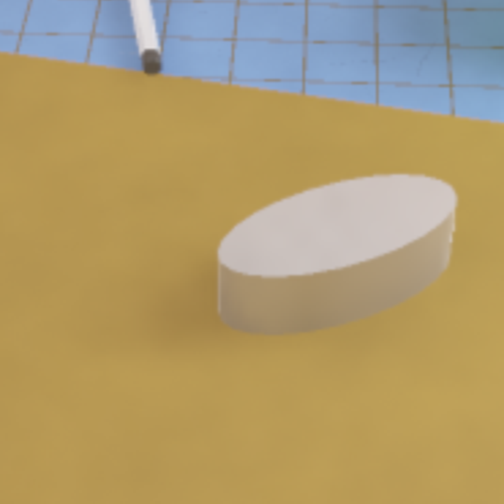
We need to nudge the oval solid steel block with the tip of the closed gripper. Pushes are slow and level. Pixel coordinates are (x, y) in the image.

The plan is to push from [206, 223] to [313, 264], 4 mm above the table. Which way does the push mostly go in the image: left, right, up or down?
right

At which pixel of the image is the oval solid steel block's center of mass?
[338, 253]

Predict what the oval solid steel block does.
It slides along with almost no turn.
